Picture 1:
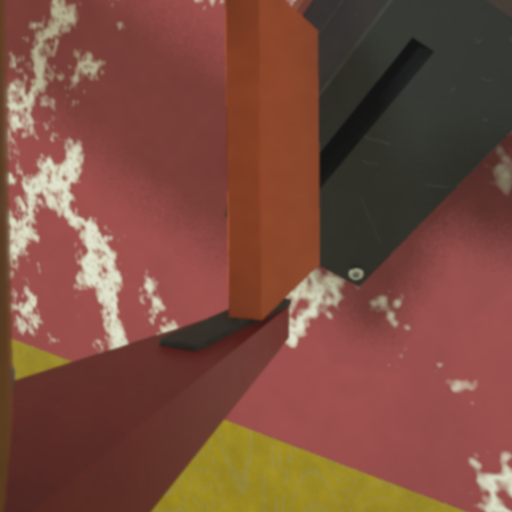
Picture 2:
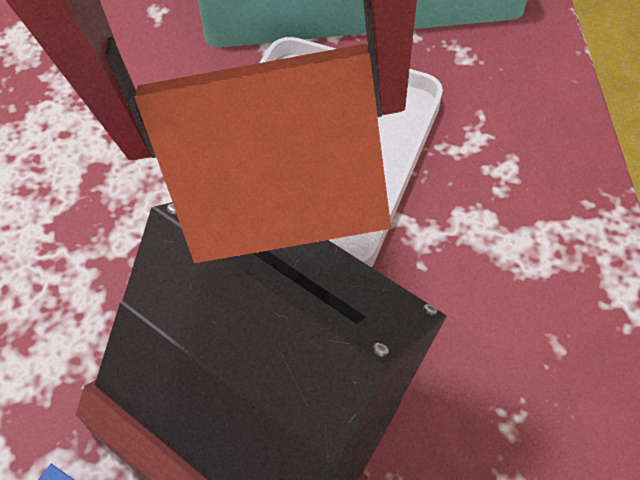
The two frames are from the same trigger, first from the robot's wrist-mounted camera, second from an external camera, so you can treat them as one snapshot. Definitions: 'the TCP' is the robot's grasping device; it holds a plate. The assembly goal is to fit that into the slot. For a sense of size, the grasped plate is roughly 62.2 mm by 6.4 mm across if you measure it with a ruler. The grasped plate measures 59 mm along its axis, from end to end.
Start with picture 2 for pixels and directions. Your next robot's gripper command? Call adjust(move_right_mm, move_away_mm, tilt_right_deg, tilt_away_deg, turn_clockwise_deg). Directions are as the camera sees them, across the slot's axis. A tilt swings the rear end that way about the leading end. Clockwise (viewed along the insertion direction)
adjust(2.0, 14.3, 27, 19, 38)

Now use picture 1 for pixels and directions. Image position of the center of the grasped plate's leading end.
(307, 148)

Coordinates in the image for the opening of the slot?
(353, 129)

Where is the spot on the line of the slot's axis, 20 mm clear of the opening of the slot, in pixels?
(358, 166)

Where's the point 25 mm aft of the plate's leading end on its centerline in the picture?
(285, 148)

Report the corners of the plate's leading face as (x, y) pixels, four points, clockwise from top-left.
(294, 32), (318, 30), (320, 264), (296, 263)

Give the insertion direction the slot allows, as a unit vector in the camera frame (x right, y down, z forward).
[0.05, -0.53, 0.84]

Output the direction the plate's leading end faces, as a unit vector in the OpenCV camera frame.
[0.26, -0.02, 0.96]

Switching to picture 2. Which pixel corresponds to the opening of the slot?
(286, 269)

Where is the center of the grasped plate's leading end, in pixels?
(291, 240)

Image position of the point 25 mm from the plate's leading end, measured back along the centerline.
(276, 174)

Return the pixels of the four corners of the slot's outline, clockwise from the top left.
(210, 225), (223, 221), (366, 316), (356, 324)

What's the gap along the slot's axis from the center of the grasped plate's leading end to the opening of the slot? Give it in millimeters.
18 mm

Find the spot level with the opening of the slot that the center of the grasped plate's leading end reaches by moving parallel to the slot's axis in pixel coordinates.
(272, 286)

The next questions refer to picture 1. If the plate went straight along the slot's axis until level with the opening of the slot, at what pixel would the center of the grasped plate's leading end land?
(306, 116)

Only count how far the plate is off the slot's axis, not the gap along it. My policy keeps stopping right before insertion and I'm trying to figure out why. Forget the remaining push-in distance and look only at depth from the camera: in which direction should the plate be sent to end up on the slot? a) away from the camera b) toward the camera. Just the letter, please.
a
